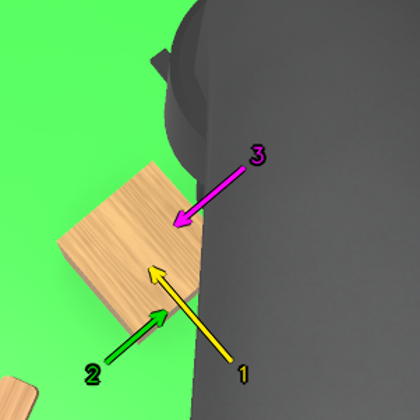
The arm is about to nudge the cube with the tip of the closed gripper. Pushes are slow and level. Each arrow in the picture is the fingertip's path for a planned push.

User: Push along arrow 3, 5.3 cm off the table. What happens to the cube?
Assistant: It slides along with almost no turn.
